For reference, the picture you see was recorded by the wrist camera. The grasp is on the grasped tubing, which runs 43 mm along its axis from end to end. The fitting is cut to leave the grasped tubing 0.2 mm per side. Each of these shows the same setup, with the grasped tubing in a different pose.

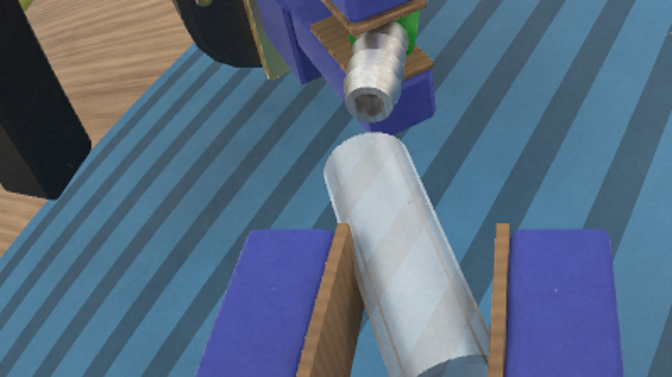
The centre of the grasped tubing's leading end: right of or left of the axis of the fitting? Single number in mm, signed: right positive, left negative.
1
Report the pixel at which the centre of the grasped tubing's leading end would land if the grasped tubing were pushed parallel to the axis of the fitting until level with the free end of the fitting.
(374, 117)
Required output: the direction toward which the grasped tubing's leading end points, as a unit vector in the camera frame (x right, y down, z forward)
[-0.38, -0.70, 0.60]

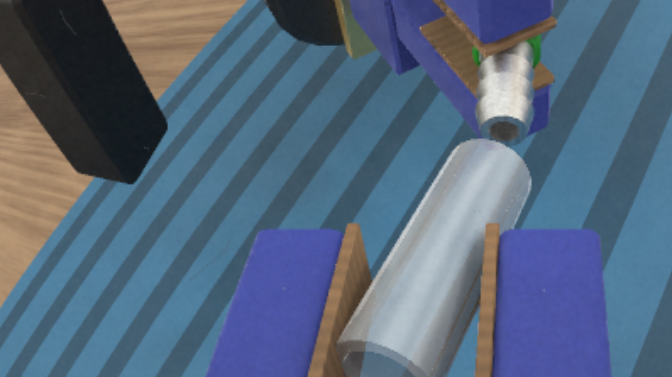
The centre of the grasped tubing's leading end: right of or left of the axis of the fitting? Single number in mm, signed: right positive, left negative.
-2
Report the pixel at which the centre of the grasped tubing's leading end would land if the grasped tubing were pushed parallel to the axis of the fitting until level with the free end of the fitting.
(491, 132)
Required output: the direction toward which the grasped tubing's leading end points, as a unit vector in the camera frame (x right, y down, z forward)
[0.27, -0.63, 0.72]

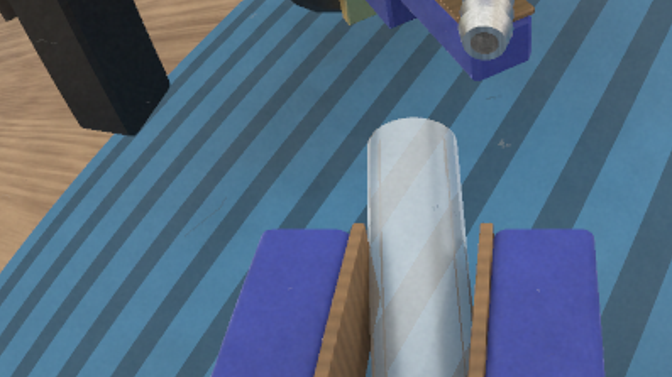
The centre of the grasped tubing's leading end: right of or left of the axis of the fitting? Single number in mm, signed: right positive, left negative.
-10
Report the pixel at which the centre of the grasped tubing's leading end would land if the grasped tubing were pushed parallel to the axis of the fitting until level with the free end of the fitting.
(428, 43)
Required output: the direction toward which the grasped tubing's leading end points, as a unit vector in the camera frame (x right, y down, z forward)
[-0.12, -0.85, 0.52]

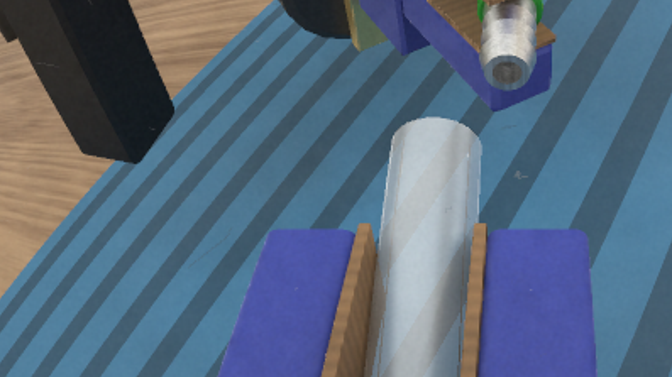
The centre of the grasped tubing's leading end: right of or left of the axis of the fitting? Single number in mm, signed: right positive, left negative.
-10
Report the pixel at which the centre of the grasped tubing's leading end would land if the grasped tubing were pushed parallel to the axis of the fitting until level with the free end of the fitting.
(446, 74)
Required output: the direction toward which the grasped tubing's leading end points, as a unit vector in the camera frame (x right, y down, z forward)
[0.00, -0.85, 0.53]

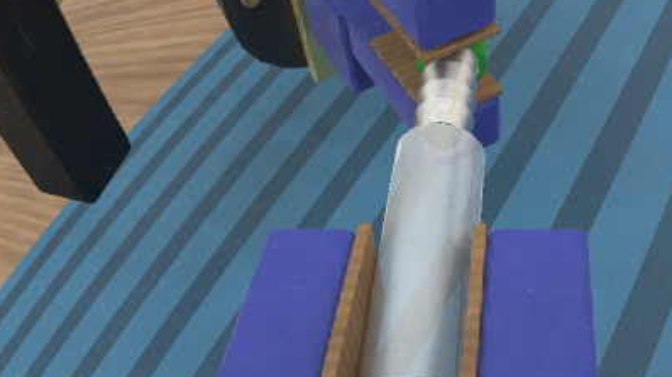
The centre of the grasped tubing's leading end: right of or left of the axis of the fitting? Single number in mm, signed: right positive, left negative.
0
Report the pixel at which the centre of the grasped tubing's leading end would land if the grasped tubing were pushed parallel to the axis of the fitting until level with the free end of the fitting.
(442, 139)
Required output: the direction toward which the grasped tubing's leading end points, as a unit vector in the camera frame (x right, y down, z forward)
[0.02, -0.79, 0.61]

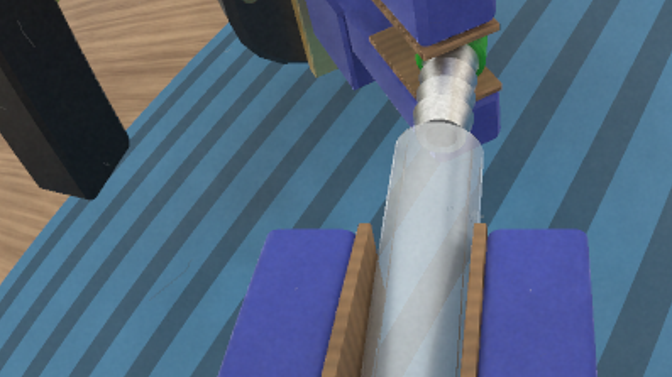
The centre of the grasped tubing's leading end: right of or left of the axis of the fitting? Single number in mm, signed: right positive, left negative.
0
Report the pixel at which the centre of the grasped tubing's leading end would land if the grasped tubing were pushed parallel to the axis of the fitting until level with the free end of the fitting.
(441, 136)
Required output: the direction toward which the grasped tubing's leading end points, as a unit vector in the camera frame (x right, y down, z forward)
[0.01, -0.80, 0.60]

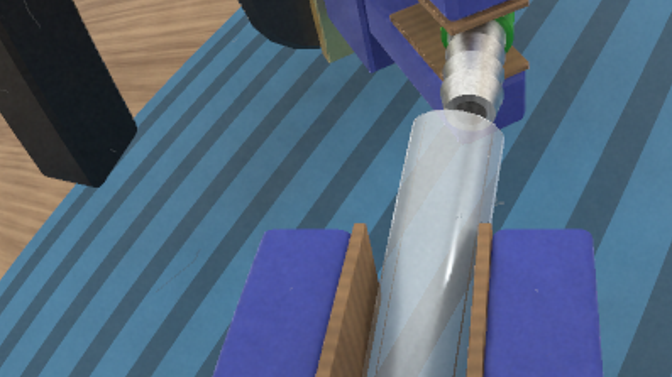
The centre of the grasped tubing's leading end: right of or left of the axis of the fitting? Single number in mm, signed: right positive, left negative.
-1
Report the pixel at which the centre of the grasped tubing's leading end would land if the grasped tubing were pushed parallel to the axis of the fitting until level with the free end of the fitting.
(460, 113)
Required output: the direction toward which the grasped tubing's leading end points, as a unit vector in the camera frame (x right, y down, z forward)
[0.13, -0.92, 0.36]

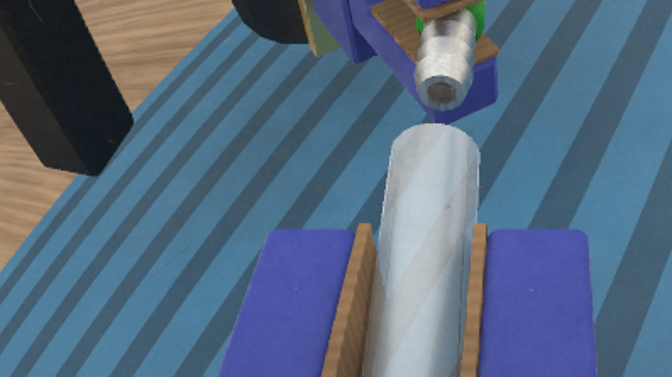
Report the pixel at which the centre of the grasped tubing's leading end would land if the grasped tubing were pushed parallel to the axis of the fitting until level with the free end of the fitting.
(441, 102)
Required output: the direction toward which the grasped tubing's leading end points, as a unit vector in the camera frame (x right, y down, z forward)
[-0.01, -0.79, 0.61]
